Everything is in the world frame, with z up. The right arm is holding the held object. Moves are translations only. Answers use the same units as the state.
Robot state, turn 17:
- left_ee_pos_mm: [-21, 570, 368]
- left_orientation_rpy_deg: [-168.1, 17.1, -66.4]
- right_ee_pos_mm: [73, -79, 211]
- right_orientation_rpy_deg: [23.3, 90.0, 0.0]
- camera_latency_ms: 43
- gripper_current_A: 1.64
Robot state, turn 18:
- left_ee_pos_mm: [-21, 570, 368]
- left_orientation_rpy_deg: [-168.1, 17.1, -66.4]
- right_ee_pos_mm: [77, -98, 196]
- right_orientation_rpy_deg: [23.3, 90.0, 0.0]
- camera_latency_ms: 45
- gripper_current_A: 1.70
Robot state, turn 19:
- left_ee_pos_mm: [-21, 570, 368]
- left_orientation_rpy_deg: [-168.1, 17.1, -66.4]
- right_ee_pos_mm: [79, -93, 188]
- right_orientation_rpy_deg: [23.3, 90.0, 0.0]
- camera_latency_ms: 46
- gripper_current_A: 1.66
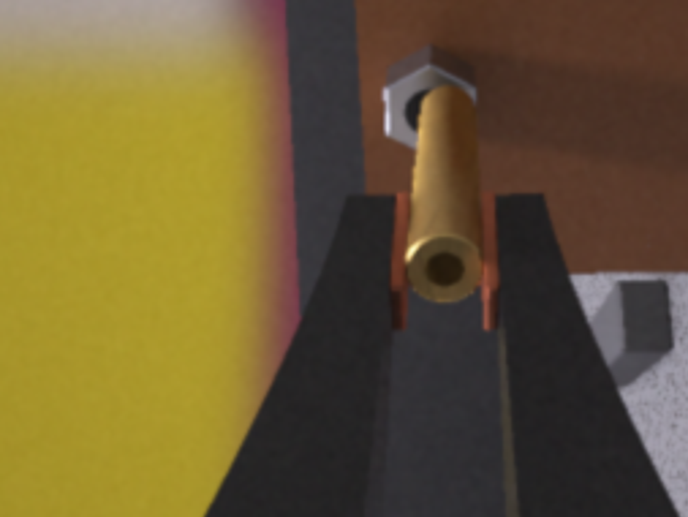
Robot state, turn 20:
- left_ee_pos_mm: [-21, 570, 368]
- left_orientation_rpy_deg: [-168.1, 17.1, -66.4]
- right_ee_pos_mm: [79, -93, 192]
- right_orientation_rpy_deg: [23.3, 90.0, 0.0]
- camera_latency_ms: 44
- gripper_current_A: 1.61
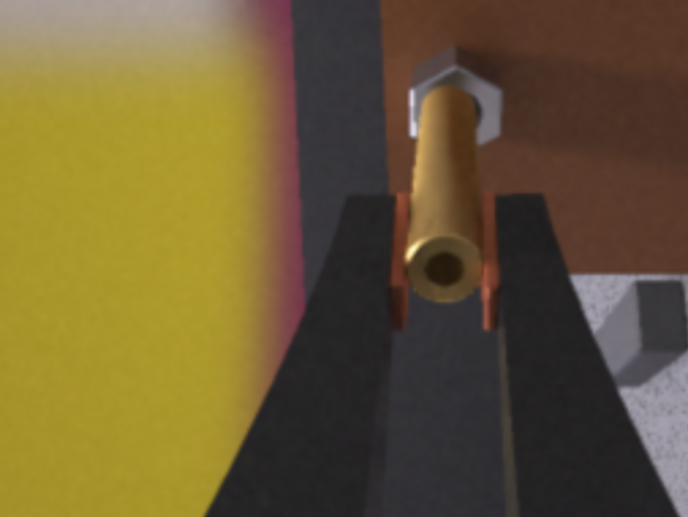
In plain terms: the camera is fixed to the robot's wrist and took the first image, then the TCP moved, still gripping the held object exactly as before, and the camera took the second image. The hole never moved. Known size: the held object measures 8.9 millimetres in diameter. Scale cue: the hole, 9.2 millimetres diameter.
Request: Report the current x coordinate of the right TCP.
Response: 79 mm
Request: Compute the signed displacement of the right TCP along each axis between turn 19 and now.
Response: [0, 0, 4]
